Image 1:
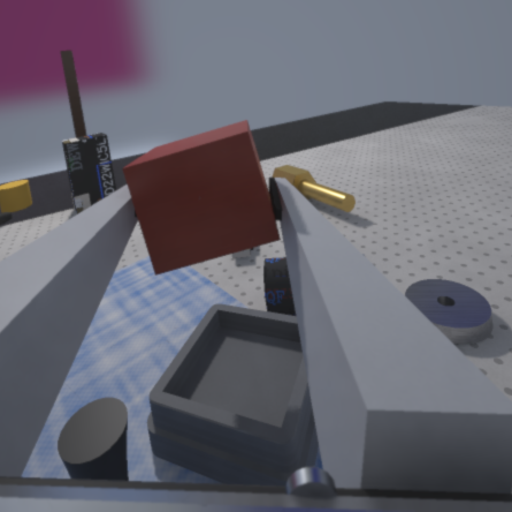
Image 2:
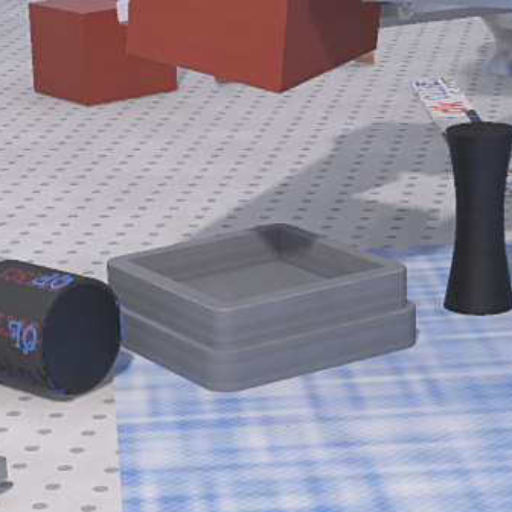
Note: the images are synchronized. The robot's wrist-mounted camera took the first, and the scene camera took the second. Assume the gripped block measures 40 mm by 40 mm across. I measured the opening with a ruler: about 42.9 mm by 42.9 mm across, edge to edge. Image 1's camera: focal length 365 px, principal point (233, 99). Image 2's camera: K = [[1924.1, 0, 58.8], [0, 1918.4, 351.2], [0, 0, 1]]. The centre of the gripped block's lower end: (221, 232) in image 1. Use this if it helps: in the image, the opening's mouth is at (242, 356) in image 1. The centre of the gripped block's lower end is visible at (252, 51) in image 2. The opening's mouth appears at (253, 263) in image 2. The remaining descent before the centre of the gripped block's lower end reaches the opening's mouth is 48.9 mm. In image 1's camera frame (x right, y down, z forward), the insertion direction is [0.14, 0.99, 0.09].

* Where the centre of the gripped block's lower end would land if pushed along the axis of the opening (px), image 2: (258, 262)
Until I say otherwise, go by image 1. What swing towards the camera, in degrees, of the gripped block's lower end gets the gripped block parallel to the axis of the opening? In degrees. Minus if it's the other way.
-4.6
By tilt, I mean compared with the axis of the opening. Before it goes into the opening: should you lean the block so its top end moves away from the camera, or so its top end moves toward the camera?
toward
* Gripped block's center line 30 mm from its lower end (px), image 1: (197, 152)
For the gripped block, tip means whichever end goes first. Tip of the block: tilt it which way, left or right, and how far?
8.5° to the left
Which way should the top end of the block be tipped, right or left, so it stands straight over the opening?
It should be tipped right.
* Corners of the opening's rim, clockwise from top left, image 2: (125, 259), (277, 227), (386, 266), (225, 302)
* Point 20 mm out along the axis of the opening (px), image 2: (250, 178)
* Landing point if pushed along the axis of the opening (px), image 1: (240, 358)
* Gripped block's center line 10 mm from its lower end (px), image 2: (255, 7)
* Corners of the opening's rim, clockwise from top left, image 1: (217, 309), (312, 326), (281, 427), (161, 391)
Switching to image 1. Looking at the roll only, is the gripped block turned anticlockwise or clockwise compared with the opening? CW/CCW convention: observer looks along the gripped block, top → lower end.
Anticlockwise
